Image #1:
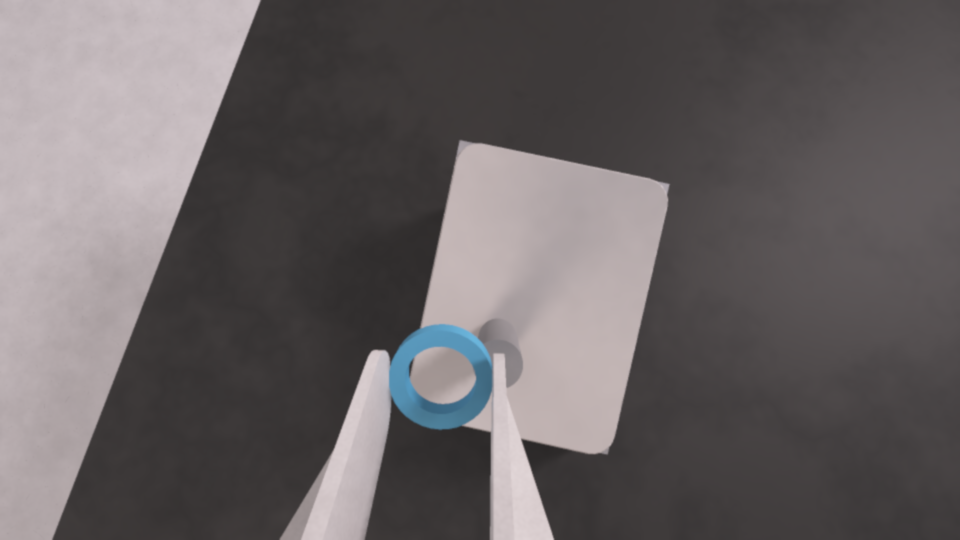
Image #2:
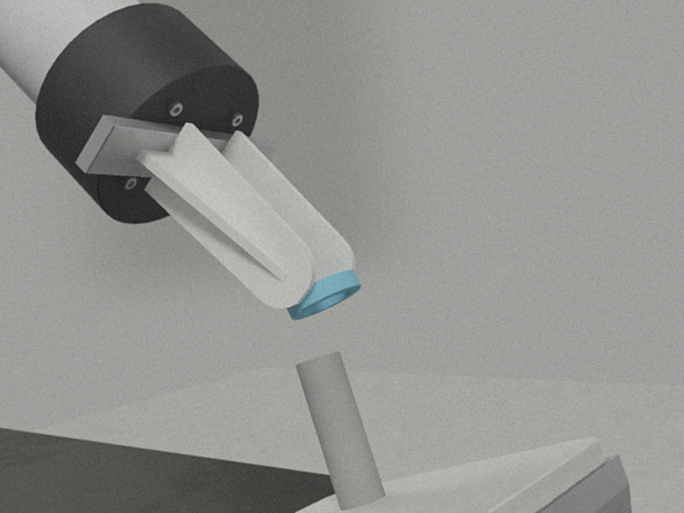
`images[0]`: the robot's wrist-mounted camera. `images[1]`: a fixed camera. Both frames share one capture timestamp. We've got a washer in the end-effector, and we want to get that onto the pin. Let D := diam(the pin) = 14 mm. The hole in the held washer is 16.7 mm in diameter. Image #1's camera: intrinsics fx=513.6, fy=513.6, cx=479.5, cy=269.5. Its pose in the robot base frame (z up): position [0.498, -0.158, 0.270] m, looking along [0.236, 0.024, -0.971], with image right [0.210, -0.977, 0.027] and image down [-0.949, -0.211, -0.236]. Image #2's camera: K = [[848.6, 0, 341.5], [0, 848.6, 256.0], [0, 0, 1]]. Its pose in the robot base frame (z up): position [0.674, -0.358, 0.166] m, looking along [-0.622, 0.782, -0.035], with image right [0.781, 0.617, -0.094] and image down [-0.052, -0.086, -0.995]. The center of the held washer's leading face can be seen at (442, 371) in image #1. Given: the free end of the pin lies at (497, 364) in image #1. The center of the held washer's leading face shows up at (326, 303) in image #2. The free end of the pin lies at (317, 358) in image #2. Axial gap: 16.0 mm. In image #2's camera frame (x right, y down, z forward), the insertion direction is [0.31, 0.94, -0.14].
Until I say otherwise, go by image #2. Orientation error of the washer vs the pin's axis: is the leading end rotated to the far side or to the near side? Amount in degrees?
Near side, 3.2°
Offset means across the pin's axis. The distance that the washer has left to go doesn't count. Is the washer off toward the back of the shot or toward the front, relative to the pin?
Toward the back
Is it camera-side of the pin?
No.
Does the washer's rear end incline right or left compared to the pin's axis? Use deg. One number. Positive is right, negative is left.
-7.5
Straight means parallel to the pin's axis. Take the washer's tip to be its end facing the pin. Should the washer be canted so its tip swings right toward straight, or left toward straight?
Left
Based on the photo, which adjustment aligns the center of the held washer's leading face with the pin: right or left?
Left
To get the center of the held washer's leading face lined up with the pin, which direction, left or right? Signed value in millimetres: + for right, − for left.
-7.9
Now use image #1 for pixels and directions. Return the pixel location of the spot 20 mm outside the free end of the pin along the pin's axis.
(498, 383)
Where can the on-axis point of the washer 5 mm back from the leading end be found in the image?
(440, 379)
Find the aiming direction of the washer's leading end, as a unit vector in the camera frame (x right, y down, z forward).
[0.02, -0.18, 0.98]
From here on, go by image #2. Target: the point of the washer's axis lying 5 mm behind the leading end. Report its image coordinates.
(320, 289)
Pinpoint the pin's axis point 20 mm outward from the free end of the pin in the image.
(297, 295)
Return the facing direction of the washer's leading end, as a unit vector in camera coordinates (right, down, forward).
[0.43, 0.88, -0.19]
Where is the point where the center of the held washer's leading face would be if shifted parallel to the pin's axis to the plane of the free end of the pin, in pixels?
(342, 351)
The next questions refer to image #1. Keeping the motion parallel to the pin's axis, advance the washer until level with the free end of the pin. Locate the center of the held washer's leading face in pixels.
(448, 358)
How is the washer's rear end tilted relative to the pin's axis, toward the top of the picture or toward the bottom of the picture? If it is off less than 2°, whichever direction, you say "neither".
Down
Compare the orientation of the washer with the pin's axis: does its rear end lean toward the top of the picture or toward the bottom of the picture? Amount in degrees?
Down, 8.2°
